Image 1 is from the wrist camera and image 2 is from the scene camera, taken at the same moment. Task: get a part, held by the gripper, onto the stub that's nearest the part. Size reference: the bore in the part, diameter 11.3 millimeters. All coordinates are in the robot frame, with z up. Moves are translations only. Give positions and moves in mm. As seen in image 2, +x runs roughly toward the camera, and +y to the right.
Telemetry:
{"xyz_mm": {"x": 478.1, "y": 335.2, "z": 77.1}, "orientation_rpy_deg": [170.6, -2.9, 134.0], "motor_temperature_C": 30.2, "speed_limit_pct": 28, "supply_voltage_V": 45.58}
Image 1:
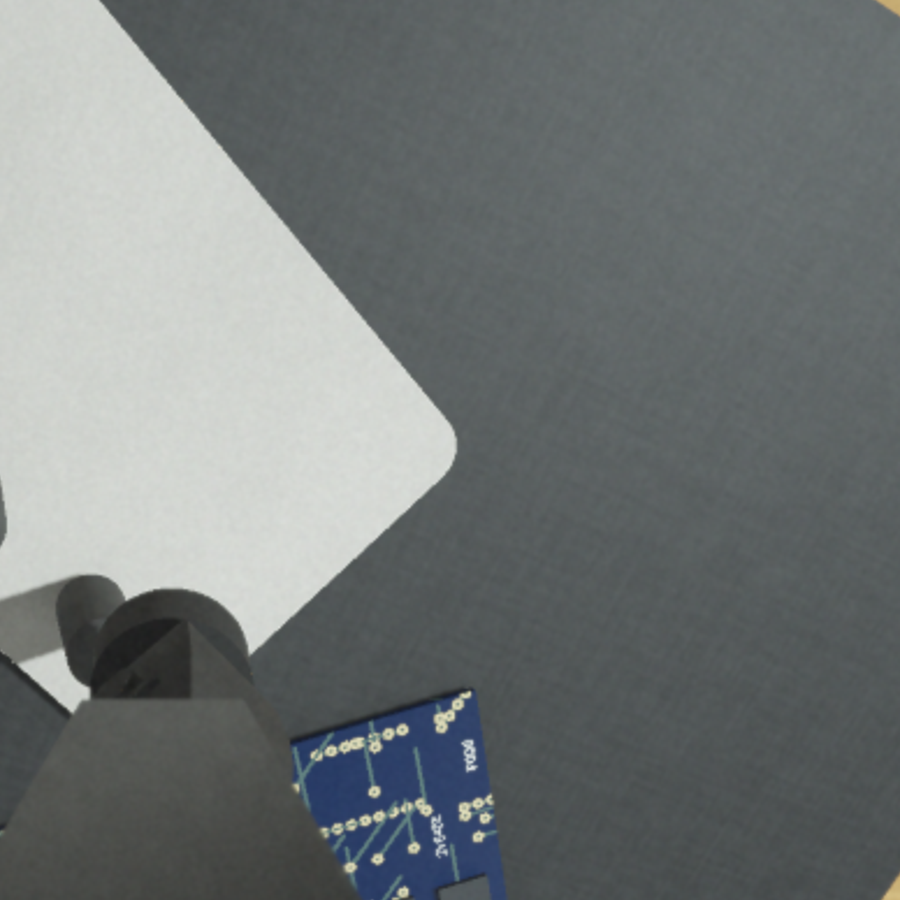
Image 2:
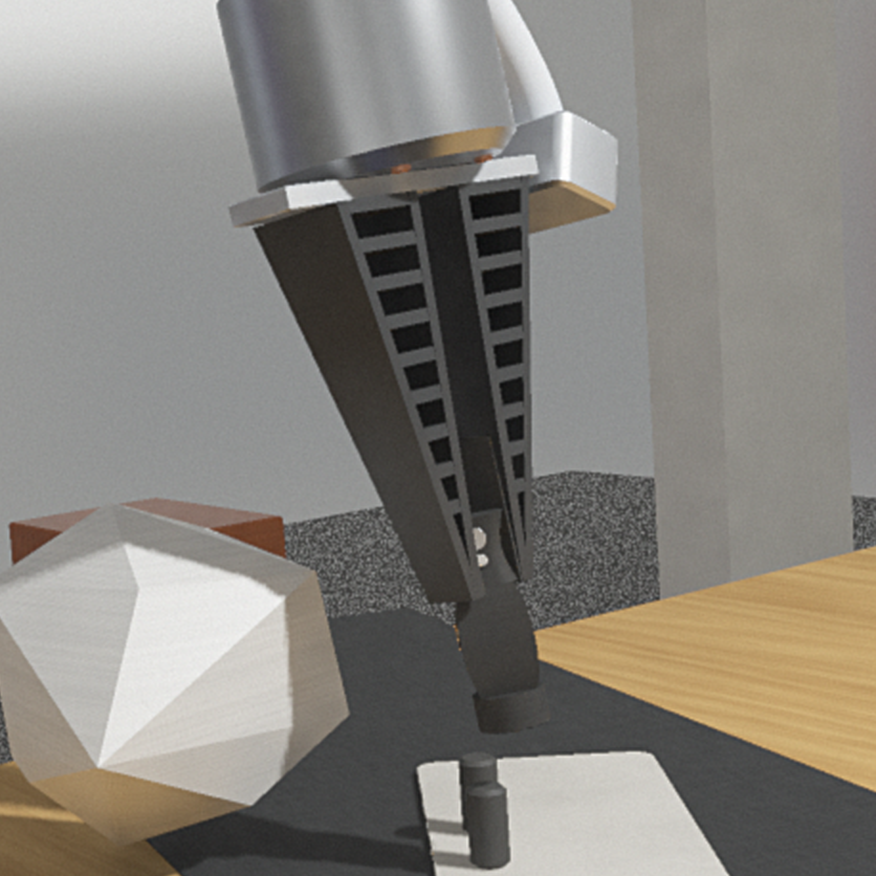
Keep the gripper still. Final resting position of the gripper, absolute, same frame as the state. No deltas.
{"x": 478.1, "y": 335.2, "z": 77.1}
